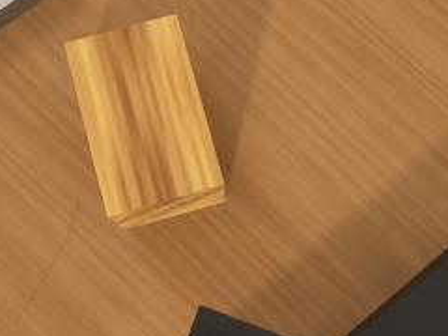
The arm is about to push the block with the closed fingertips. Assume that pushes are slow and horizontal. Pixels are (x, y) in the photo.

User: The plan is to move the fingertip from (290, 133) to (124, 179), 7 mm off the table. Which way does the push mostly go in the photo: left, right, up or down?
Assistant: left

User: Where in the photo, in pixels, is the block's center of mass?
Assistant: (149, 127)

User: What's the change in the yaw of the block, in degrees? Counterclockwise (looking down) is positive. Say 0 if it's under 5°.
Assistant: -36
